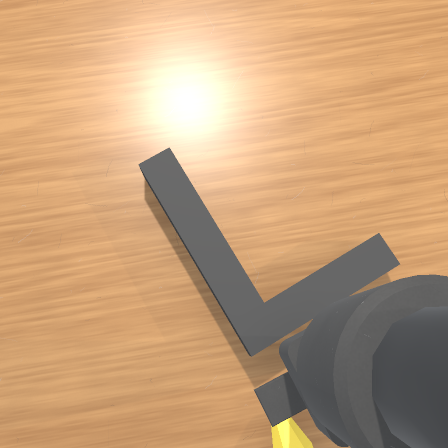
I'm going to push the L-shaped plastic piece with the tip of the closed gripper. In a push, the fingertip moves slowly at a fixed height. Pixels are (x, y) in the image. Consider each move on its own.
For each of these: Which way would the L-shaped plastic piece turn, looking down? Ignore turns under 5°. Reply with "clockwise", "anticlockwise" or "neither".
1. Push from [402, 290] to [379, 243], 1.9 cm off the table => anticlockwise
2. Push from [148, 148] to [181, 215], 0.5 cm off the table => anticlockwise
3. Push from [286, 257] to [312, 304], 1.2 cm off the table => clockwise
